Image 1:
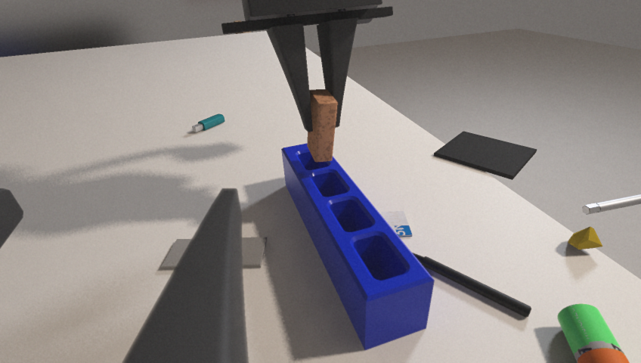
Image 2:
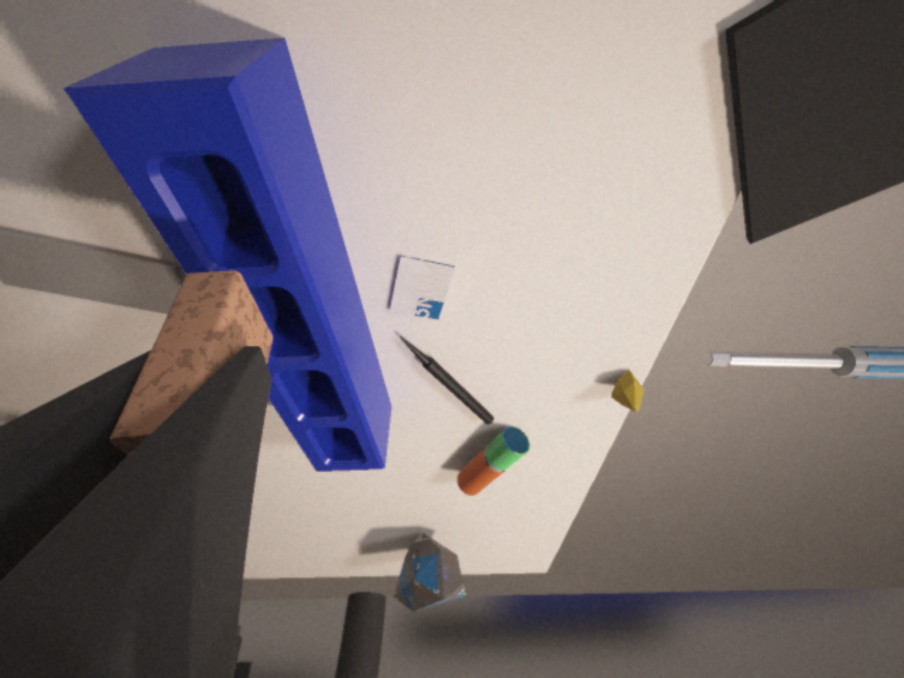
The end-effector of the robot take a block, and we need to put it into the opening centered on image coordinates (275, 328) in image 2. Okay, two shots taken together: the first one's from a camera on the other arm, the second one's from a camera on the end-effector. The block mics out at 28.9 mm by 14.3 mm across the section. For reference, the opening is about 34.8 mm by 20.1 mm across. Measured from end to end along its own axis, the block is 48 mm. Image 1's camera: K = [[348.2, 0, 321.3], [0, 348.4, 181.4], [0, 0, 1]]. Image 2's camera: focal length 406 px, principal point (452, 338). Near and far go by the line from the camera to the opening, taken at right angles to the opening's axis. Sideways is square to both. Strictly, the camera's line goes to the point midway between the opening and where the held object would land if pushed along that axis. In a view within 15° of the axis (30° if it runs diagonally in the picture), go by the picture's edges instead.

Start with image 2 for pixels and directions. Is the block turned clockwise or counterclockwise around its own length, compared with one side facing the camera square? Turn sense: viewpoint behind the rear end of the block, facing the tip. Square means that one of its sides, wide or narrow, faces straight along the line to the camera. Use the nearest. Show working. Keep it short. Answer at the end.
Across its tip, its midline runs from (207, 311) to (258, 307)
Square to the camera, that would run from (205, 302) to (259, 317)
So it's rolled about 32° counterclockwise
Answer: Counterclockwise
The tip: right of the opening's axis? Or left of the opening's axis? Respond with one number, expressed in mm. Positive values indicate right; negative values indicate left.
-13.6
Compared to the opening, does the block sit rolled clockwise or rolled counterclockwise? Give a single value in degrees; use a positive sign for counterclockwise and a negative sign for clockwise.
-3
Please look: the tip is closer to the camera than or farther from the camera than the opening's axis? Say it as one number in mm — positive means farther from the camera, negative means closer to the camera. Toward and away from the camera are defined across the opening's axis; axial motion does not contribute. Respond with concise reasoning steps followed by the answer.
Image 2: tip at (233, 309), opening at (275, 328)
Image 1: tip at (319, 152), opening at (328, 182)
Let g be the gap along the axis, d the offset away from image 2's camera, and s the offset to the right in image 2
s ≈ -13.6 mm
In image 2 it looks -1.1 mm out along the axis: 0.75 g + 0.65 d + 0.04 s = -1.1
In image 1 it looks 24.2 mm out along the axis: 0.85 g - 0.5 d - 0.18 s = 24.2
Solving: g = 14.9 mm, d = -18.1 mm
Answer: -18.1
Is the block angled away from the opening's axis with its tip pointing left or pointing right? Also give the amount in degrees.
Left, 7°
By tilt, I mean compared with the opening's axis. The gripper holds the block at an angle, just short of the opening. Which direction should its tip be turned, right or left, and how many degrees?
Right, 7 degrees
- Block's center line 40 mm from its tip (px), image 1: (322, 105)
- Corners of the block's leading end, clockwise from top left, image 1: (306, 145), (322, 143), (332, 160), (315, 162)
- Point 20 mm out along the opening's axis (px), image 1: (327, 159)
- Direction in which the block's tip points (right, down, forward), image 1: [-0.06, 0.83, 0.55]
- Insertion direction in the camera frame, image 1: [0.05, 0.85, 0.53]
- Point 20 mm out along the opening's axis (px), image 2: (257, 372)
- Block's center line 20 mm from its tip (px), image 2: (215, 364)
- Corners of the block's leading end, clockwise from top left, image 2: (183, 273), (239, 269), (274, 339), (228, 343)
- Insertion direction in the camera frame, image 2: [-0.01, -0.72, 0.69]
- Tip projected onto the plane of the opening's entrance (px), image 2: (250, 278)
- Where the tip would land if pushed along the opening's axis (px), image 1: (320, 168)
